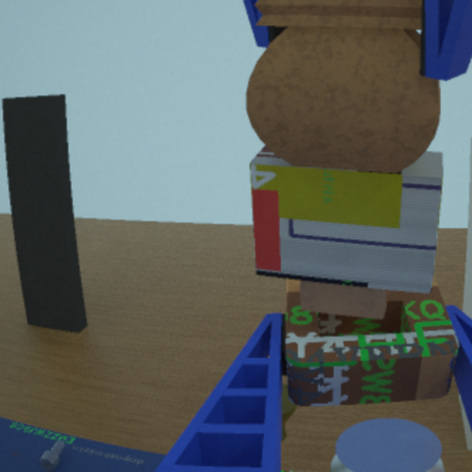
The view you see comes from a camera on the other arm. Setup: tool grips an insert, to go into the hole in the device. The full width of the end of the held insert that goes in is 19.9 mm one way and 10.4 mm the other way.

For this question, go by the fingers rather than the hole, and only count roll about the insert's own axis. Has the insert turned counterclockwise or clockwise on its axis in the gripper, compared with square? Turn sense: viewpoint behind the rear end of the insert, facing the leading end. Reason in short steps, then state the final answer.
Across its leading end, its midline runs from (307, 298) to (384, 307)
Square in the fingers, that would run from (316, 289) to (377, 317)
So it's rolled about 29° counterclockwise
Answer: Counterclockwise
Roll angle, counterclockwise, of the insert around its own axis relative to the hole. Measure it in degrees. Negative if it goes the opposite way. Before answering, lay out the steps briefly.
Across its leading end, its midline runs from (307, 298) to (384, 307)
Matched to the hole, that would run from (306, 304) to (384, 301)
So it's rolled about 14° clockwise
Answer: -14
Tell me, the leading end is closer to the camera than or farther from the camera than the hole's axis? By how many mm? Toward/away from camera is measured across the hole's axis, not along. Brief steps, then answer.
Leading end at (345, 303), hole at (363, 318)
Gap along the axis ≈ 6.7 mm
Pushed straight in, it lands at (344, 324)
Its miss has a component of 6.5 px closer to the camera
Scale that way ≈ 2.51 px/mm
Offset = 6.5 / 2.51 = 2.6 mm
Answer: 2.6 mm closer
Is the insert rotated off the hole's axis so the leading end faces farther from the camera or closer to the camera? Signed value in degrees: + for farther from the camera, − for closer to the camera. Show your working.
Leading end at (345, 303)
50 mm back along its center line: (349, 101)
If it were straight, that would be at (349, 104)
The difference has a component of 2.8 px farther from the camera
At about 1.45 px/mm, that's 2.8 / 1.45 = 1.9 mm
Its rear end leans asin(1.9 / 50) = 2° that way, so its leading end points closer to the camera
Answer: -2
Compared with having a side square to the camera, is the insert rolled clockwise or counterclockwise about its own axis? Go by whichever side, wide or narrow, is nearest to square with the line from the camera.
Clockwise
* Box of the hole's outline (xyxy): [317, 300, 411, 337]
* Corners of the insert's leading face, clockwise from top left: (311, 287), (386, 295), (382, 319), (302, 310)
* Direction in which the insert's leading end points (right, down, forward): [0.02, 0.93, 0.36]
